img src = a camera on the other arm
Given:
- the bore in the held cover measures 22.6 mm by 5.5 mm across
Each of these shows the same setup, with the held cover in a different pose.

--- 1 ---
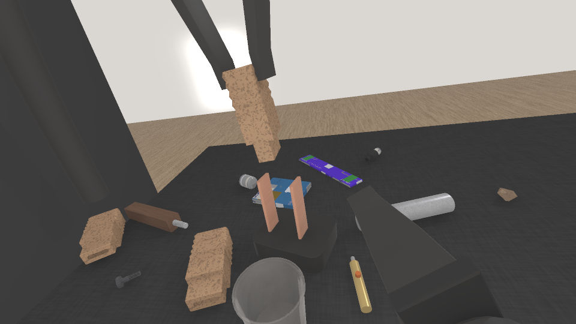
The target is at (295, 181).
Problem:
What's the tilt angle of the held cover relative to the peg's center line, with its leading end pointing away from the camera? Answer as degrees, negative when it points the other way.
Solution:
-3
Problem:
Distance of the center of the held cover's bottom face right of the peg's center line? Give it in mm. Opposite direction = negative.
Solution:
-19.2
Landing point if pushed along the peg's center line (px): (275, 177)
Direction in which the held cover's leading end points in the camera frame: [0.25, 0.89, 0.39]
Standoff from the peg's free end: 26.3 mm

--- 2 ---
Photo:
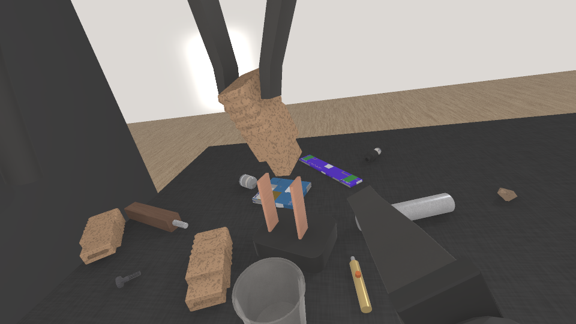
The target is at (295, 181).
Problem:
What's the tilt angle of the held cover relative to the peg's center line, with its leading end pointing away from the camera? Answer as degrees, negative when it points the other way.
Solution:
7
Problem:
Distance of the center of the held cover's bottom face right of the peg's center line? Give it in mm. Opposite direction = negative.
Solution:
-2.7
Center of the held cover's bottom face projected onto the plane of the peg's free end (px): (292, 184)
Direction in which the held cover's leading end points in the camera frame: [0.43, 0.74, 0.51]
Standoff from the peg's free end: 22.5 mm

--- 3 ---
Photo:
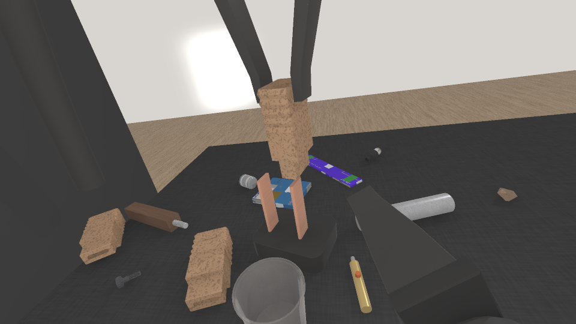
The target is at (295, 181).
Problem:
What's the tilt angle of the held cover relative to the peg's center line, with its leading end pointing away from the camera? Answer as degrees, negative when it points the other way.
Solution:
3
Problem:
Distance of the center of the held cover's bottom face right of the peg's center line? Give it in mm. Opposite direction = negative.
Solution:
3.0
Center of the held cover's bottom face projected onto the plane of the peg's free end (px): (297, 178)
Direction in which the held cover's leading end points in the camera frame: [0.16, 0.87, 0.47]
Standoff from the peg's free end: 9.5 mm

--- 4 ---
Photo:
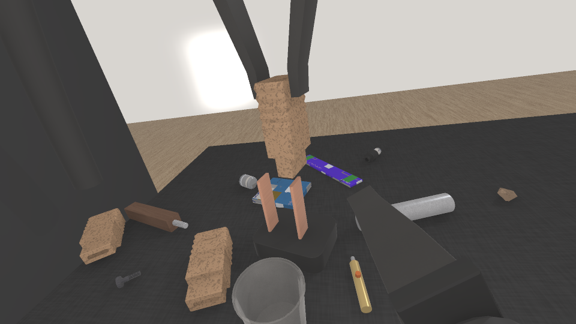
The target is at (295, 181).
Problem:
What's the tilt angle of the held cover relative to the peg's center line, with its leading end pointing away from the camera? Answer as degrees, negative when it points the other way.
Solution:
0
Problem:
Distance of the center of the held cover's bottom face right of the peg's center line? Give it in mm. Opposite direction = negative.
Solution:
0.0
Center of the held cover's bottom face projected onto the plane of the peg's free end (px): (295, 181)
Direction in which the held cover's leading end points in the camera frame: [0.15, 0.89, 0.43]
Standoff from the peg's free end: 13.6 mm

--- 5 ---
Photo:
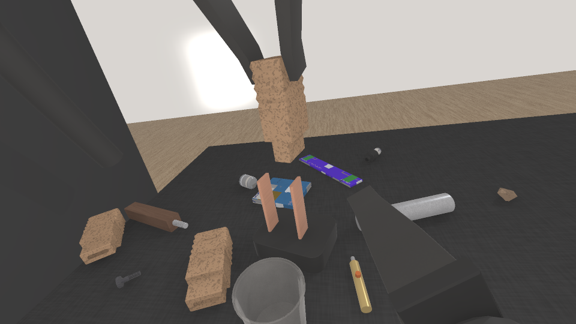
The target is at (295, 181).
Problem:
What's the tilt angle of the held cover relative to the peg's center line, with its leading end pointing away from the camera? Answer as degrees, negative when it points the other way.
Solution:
0
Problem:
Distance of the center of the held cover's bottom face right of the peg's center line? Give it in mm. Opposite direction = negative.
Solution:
-0.1
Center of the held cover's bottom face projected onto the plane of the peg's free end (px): (295, 181)
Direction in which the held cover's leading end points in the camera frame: [0.14, 0.89, 0.43]
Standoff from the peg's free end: 29.4 mm

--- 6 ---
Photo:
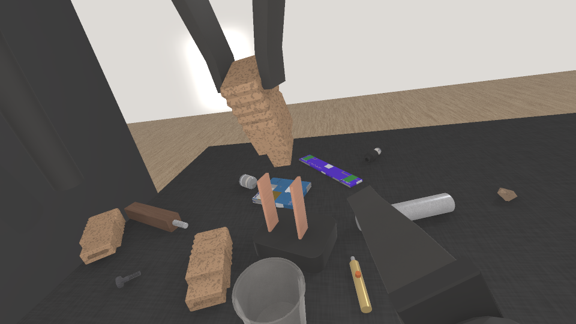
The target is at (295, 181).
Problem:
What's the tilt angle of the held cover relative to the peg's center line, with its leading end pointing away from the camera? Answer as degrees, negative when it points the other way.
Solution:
21
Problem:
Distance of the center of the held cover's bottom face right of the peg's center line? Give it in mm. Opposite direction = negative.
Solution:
-5.7
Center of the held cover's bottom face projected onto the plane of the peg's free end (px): (289, 183)
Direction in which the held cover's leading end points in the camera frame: [0.32, 0.63, 0.71]
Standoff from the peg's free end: 33.4 mm

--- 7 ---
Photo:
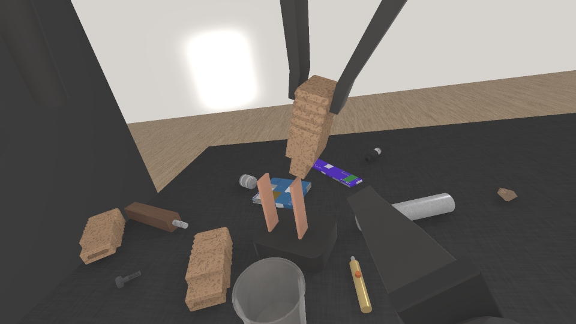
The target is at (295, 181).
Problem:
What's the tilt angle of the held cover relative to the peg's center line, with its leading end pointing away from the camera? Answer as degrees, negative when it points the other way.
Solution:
16
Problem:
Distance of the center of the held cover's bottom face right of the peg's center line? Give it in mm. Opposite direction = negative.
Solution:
9.9
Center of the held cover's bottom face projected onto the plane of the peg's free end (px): (304, 175)
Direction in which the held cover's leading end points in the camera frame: [-0.12, 0.75, 0.64]
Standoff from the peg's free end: 10.5 mm

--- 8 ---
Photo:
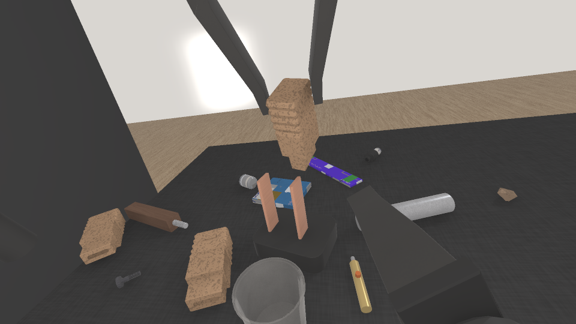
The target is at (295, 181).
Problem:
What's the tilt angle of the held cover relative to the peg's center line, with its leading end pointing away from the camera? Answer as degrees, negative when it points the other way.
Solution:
20
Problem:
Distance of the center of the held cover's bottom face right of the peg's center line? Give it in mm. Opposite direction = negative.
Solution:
12.8
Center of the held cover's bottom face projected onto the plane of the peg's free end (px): (305, 165)
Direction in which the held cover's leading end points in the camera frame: [0.21, 0.68, 0.71]
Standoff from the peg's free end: 8.3 mm
